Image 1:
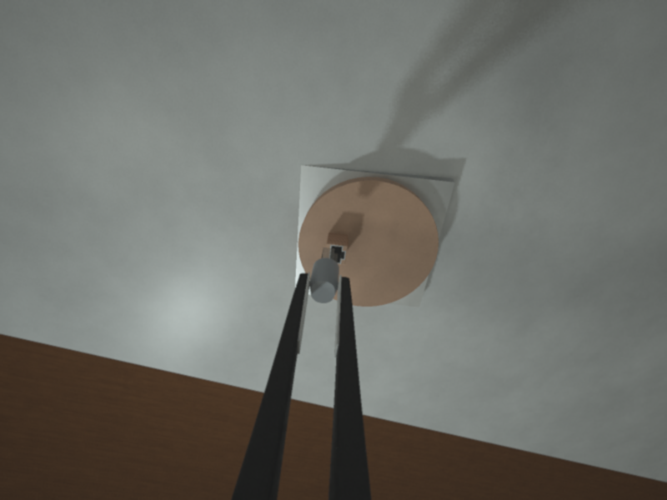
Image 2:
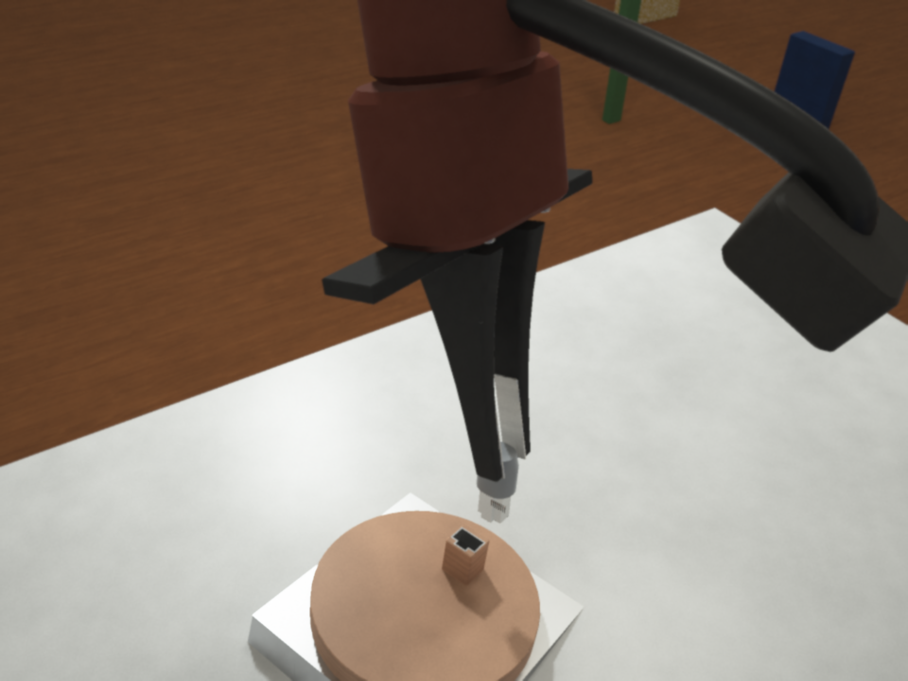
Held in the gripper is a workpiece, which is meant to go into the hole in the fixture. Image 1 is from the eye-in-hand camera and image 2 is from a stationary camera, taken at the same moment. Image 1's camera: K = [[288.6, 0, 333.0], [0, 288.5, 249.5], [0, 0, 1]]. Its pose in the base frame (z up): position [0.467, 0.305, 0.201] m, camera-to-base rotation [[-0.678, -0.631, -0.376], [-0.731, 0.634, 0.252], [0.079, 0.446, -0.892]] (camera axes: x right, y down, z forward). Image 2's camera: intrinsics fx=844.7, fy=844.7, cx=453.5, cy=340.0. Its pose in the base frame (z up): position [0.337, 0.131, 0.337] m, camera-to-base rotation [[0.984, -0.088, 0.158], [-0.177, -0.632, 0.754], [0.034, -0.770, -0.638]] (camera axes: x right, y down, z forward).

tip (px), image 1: [328, 256]
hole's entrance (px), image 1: [335, 254]
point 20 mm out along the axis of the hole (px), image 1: [334, 269]
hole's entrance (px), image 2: [468, 539]
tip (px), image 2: [493, 513]
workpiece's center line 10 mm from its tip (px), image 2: [495, 495]
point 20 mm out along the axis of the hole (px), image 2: [474, 506]
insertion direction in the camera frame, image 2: [-0.12, 0.83, 0.55]
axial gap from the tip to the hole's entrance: 17.9 mm
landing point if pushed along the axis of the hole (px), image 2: [487, 543]
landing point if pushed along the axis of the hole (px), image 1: [330, 243]

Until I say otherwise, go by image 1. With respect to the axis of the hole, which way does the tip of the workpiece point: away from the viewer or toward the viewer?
toward

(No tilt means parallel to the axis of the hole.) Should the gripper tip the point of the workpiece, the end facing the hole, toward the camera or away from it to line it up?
Away from it

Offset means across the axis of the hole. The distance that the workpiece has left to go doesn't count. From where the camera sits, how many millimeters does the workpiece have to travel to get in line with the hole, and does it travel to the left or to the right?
4.5 mm, to the right

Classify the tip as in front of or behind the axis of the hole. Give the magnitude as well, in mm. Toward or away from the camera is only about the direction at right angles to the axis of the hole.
7.2 mm in front

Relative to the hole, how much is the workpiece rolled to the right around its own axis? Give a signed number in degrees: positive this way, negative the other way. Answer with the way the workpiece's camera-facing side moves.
0

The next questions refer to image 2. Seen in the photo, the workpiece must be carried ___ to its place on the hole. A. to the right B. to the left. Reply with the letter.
B

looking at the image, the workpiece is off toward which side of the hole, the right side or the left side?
the right side
